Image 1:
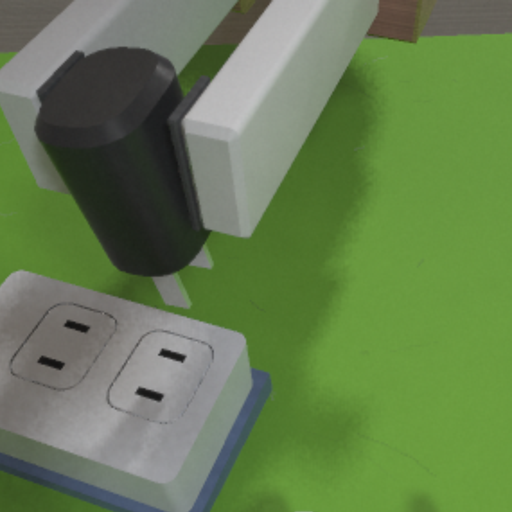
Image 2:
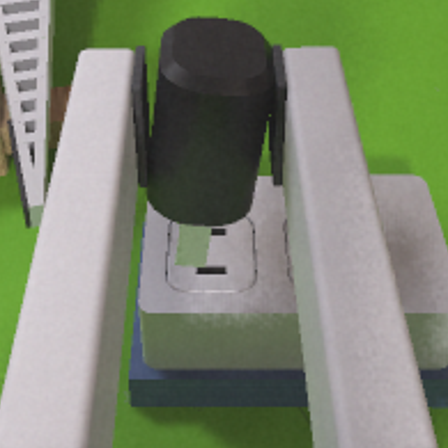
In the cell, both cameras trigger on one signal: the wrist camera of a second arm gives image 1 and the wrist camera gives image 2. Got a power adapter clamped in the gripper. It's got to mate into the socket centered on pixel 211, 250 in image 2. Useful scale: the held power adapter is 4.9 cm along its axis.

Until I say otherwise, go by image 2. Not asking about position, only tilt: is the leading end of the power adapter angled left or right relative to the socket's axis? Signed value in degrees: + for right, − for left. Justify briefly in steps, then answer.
Leading end at [190, 244]
30 mm back along its center line: [207, 129]
If it were straight, that would be at [186, 133]
The difference has a component of 20.1 px right
At about 5.19 px/mm, that's 20.1 / 5.19 = 3.9 mm
Its tail end leans asin(3.9 / 30) = 7° that way, so its leading end points left
=> -7
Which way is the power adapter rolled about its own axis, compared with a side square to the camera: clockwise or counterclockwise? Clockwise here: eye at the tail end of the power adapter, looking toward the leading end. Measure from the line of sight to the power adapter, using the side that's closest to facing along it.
counterclockwise
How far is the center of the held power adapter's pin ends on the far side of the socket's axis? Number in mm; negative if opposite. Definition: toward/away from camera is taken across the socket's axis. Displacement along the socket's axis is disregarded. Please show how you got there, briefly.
Image 2: leading end at [190, 244], socket at [211, 250]
Image 1: leading end at [190, 285], socket at [161, 374]
Let g be the gap along the axis, d the offset away from image 2's camera, and s the offset to the right in image 2
s ≈ -4.7 mm
In image 2 it looks 1.4 mm out along the axis: 0.7 g + 0.72 d + 0.01 s = 1.4
In image 1 it looks 17.6 mm out along the axis: 0.61 g - 0.58 d + 0.54 s = 17.6
Solving: g = 18.1 mm, d = -15.6 mm
=> -15.6
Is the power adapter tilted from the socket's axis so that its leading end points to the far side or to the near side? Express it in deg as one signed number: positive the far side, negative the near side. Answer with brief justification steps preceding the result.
Leading end at [190, 244]
30 mm back along its center line: [207, 129]
If it were straight, that would be at [186, 133]
The difference has a component of 4.4 px to the far side
At about 3.18 px/mm, that's 4.4 / 3.18 = 1.4 mm
Its tail end leans asin(1.4 / 30) = 3° that way, so its leading end points to the near side
=> -3
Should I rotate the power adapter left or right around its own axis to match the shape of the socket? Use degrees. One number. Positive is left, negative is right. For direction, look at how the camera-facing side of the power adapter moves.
+1
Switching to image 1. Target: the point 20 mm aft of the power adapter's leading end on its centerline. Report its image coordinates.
[160, 219]
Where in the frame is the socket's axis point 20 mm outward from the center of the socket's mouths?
[141, 323]
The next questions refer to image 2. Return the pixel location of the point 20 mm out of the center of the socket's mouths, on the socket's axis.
[210, 188]
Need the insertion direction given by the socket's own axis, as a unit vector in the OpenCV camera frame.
[0.01, 0.82, 0.57]
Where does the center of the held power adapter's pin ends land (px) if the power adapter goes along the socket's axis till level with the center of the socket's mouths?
[192, 301]
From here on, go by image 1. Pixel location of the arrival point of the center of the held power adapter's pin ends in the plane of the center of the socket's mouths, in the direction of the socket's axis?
[202, 333]
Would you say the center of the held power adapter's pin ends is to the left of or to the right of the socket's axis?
right
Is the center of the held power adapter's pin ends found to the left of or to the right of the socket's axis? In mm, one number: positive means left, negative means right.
-13.4
